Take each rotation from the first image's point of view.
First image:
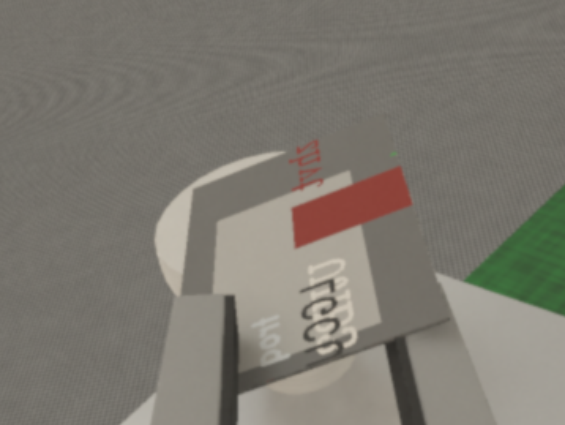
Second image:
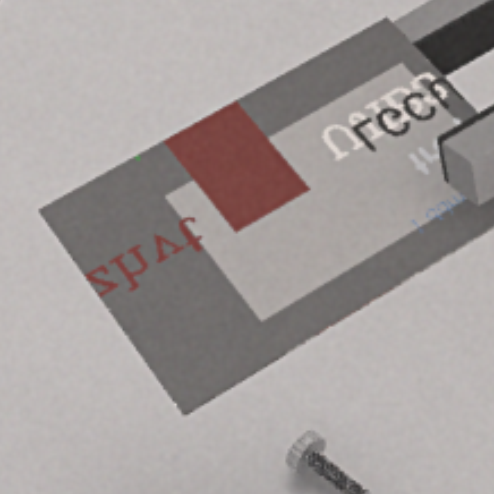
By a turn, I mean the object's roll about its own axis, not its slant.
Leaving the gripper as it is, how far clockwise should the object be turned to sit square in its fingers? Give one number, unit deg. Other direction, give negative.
21
